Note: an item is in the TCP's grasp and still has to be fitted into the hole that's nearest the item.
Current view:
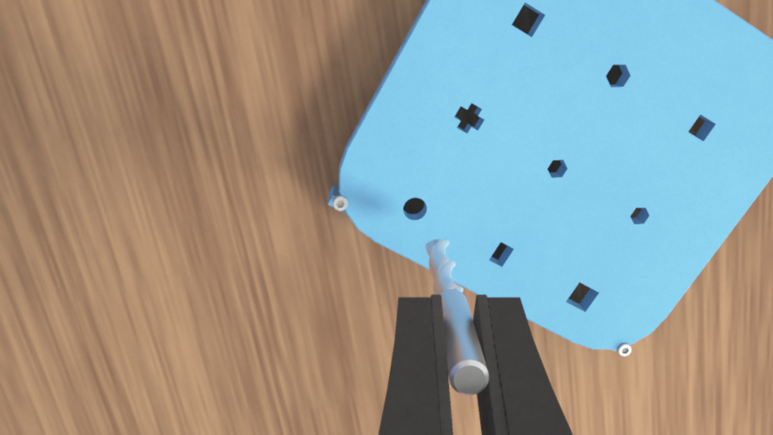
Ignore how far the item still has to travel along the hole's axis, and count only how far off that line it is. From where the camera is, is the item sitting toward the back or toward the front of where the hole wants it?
back
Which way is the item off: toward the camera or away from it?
Away from the camera, 5.6 mm.
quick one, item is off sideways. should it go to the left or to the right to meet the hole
to the left
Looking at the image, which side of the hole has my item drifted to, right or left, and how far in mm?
Right, 2.4 mm
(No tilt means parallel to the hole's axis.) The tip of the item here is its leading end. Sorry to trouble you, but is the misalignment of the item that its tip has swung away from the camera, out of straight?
Yes
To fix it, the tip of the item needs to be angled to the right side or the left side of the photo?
It needs to be angled to the left side.
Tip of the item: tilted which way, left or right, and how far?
2° to the right
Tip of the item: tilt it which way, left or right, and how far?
2° to the left
